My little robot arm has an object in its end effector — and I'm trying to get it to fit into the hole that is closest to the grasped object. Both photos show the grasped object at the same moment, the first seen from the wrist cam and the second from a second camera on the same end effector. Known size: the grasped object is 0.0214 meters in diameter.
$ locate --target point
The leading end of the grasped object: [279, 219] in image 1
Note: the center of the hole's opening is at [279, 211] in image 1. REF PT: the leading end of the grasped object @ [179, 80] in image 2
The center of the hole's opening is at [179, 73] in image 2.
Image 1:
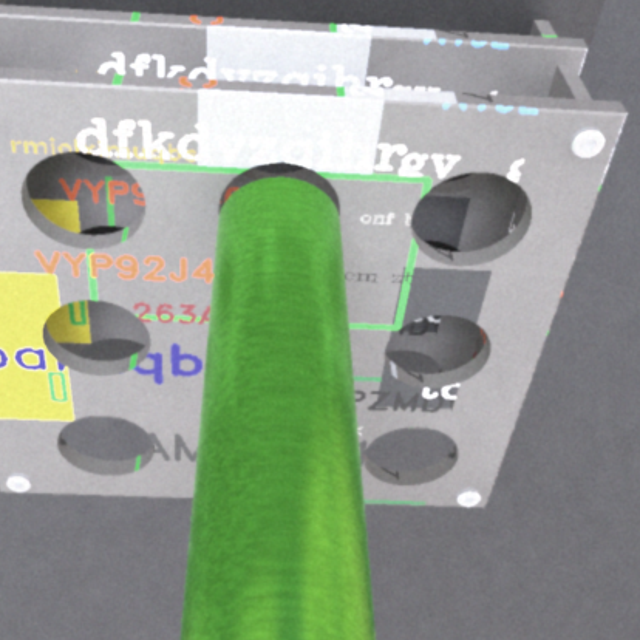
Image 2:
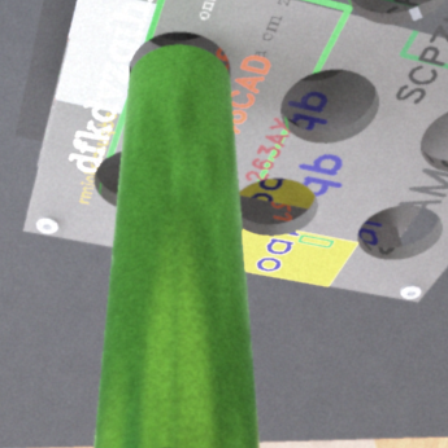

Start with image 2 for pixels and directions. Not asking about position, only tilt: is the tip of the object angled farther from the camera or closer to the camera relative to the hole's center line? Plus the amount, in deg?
0 degrees
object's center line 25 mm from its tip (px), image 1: [278, 320]
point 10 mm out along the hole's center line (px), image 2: [179, 103]
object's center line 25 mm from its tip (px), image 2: [179, 165]
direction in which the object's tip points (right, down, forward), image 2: [-0.01, -0.62, 0.78]
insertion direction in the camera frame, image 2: [-0.01, -0.62, 0.79]
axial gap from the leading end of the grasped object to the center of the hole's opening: 2.2 mm
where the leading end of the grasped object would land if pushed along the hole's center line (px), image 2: [179, 73]
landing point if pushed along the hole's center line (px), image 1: [279, 212]
